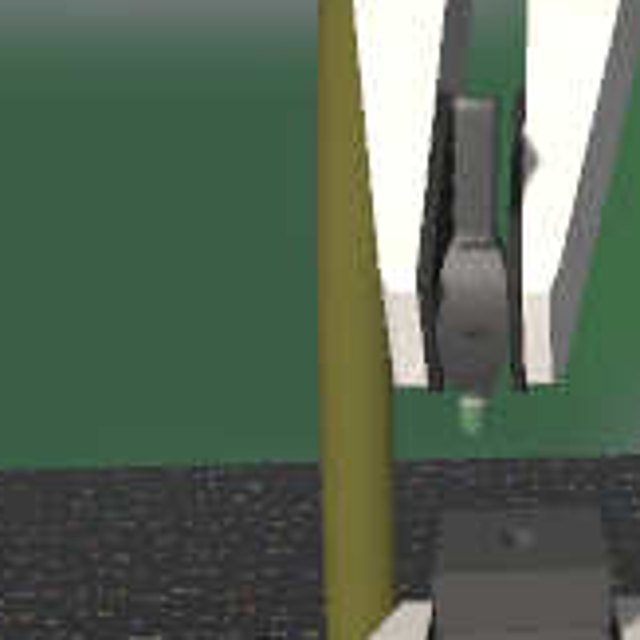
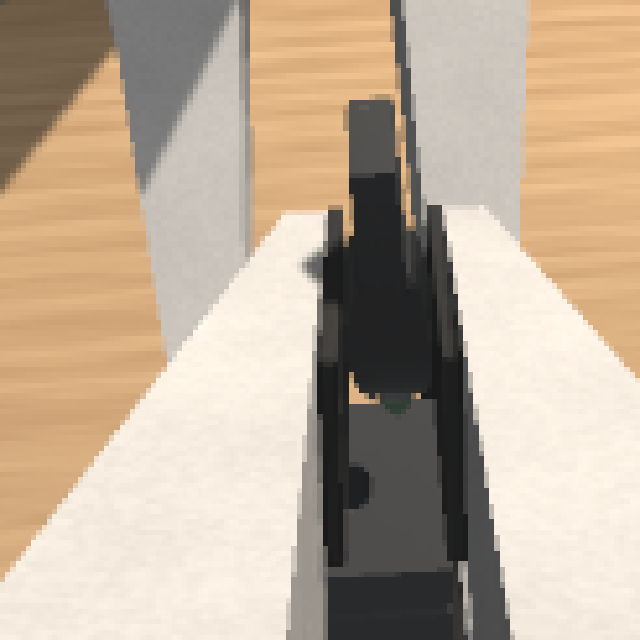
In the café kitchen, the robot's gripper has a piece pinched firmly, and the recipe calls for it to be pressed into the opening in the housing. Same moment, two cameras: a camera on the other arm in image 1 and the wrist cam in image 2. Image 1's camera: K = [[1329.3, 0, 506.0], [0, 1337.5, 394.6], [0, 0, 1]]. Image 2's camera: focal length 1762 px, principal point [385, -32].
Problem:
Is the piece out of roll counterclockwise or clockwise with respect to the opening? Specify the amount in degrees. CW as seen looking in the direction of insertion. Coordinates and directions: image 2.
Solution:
Unclear from this view: probably between 17 degrees clockwise and 15 degrees counterclockwise. A closer look or another angle would help.

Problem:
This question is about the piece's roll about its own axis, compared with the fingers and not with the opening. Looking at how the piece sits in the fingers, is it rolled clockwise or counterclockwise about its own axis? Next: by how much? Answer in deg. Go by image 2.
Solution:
Unclear from this view: probably between 9 degrees clockwise and 23 degrees counterclockwise. A closer look or another angle would help.

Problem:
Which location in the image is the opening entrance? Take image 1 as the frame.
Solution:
[520, 537]

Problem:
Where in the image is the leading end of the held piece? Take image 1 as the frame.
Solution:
[473, 432]

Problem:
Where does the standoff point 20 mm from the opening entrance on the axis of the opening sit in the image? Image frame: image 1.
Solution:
[515, 347]

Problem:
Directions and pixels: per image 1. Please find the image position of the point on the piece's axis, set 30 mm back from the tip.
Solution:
[477, 129]

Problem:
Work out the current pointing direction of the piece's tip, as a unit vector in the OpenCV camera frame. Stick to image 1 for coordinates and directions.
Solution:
[-0.02, 0.97, 0.25]

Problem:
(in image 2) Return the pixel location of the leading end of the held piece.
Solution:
[397, 405]

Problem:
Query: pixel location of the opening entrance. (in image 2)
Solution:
[350, 486]

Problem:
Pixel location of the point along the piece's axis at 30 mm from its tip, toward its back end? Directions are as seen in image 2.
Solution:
[373, 162]

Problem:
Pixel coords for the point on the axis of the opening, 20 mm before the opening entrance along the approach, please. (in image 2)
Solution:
[343, 345]

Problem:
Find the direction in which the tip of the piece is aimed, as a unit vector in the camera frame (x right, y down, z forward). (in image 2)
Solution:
[0.06, 0.78, 0.63]

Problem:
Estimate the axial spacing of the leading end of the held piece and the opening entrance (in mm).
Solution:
11.4 mm

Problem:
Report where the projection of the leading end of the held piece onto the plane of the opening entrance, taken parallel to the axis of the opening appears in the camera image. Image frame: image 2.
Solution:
[398, 483]

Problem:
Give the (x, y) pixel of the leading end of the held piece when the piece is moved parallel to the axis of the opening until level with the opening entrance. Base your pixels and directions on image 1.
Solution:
[477, 539]
